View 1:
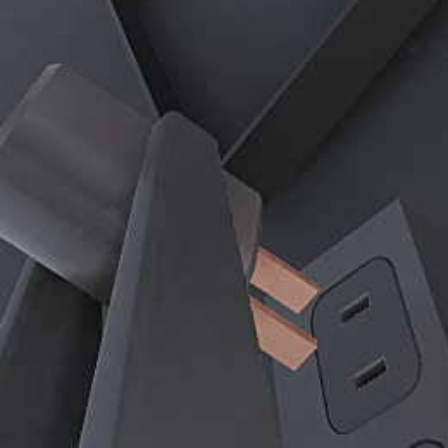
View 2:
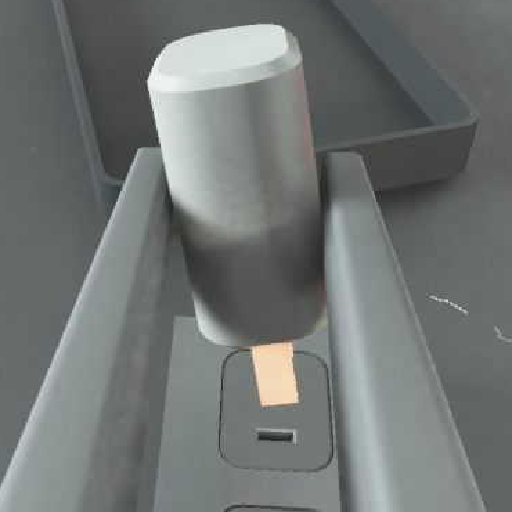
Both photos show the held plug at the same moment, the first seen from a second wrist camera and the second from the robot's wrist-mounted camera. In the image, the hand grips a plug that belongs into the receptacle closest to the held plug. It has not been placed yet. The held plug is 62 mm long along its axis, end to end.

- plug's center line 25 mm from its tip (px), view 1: (186, 246)
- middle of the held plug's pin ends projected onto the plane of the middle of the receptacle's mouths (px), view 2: (274, 423)
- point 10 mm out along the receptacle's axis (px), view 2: (277, 375)
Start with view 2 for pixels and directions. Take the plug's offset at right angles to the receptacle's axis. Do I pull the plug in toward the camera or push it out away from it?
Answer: Push it out away from the camera, 4 mm.
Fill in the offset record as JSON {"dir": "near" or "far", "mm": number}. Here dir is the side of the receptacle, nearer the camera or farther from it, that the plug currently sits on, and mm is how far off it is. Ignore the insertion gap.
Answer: {"dir": "near", "mm": 4}
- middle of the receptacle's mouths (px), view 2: (275, 406)
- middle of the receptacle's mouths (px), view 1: (361, 339)
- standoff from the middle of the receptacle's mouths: 14 mm
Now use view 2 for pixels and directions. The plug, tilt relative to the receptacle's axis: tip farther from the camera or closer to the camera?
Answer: closer
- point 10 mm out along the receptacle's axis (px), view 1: (323, 317)
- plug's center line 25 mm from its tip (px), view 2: (258, 259)
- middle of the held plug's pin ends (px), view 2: (278, 379)
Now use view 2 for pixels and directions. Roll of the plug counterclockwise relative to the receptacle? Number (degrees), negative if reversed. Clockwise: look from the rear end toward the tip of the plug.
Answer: 3
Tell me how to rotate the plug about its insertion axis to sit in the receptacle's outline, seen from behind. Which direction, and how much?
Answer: Clockwise, 3 degrees
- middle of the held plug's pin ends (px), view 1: (308, 327)
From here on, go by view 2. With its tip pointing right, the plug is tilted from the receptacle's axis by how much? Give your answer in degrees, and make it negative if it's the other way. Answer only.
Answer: 11
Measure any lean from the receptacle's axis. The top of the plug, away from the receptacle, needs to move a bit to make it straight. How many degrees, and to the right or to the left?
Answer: 11° to the right
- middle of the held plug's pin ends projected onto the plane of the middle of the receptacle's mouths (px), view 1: (365, 359)
